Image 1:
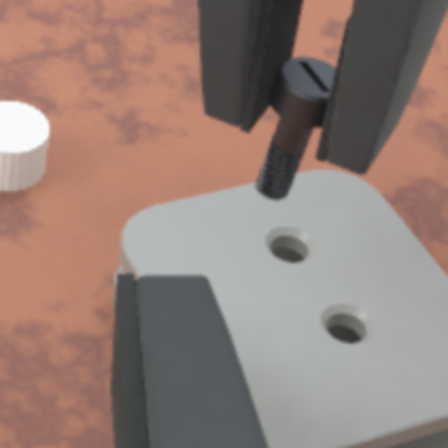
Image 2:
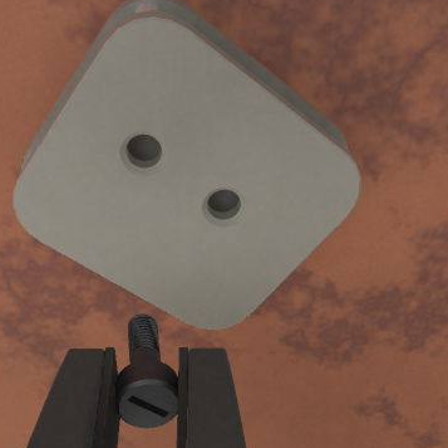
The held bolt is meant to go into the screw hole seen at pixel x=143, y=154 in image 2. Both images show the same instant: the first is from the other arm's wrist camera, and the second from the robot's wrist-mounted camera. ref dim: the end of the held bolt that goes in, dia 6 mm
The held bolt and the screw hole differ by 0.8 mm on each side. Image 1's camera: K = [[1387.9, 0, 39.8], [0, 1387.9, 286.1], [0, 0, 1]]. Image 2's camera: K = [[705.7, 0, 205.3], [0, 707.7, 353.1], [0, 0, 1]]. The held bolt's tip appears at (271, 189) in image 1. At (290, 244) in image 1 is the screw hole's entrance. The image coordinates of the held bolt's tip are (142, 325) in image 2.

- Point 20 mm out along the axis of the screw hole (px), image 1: (313, 167)
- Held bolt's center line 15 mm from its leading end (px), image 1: (297, 120)
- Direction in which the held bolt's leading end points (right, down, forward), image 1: [-0.16, 0.69, 0.71]
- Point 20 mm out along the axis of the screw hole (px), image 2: (142, 201)
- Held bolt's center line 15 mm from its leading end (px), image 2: (146, 373)
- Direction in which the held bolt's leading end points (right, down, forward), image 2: [-0.11, -0.62, 0.78]
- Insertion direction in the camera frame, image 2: [-0.05, -0.66, 0.75]
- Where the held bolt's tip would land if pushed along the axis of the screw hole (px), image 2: (144, 242)
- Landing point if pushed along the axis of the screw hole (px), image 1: (239, 310)

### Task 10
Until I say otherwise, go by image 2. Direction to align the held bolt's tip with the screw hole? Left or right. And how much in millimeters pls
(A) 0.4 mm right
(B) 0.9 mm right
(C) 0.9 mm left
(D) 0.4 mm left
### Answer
C

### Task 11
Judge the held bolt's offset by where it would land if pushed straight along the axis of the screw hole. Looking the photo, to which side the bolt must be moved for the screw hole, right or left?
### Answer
Left

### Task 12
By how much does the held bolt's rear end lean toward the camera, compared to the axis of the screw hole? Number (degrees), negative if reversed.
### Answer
3

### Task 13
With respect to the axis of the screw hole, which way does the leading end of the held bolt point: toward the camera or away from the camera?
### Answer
Away

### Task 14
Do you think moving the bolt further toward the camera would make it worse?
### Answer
No

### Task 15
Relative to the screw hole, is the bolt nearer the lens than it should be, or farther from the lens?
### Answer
Farther

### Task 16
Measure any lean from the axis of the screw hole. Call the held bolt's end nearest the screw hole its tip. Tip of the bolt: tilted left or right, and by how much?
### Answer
Left by 4°

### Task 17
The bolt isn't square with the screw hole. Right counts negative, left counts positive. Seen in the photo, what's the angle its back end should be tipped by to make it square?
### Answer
4°

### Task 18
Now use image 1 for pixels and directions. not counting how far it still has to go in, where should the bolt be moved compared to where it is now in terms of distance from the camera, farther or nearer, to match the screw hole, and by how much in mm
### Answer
farther, 20.9 mm

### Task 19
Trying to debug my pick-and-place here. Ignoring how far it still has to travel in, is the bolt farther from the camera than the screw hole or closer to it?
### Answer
Closer

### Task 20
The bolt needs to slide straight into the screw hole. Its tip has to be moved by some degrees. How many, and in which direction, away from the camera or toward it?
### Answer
2 degrees, away from the camera.

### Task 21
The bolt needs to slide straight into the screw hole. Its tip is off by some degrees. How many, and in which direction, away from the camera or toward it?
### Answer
2 degrees, toward the camera.
